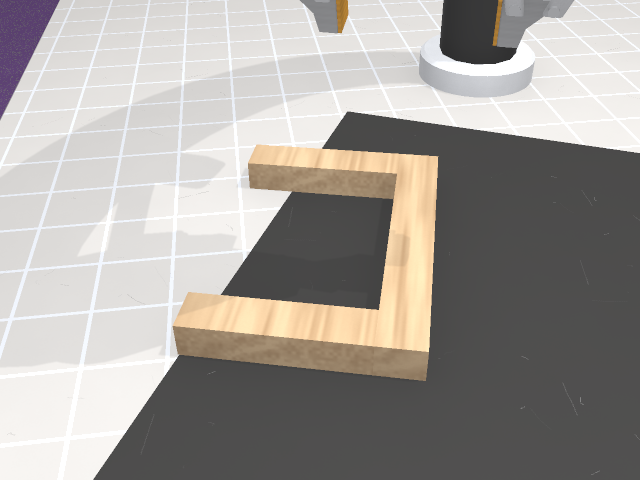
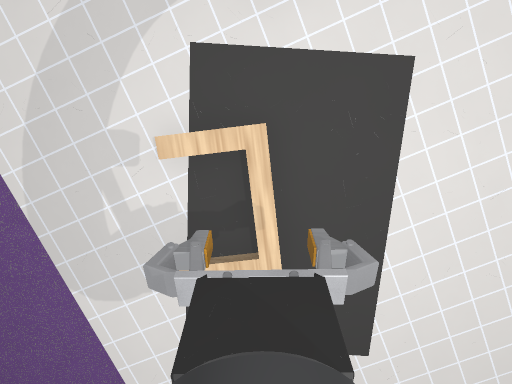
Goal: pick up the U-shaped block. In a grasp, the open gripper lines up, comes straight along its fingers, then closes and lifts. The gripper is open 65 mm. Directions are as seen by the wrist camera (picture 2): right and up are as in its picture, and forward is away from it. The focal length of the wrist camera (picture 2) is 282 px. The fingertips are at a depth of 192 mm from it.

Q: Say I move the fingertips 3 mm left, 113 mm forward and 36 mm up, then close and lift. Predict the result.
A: It's held firmly, and lifts cleanly.

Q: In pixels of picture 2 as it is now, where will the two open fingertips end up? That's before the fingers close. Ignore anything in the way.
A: (225, 188) and (285, 187)

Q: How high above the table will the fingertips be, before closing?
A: 8 mm
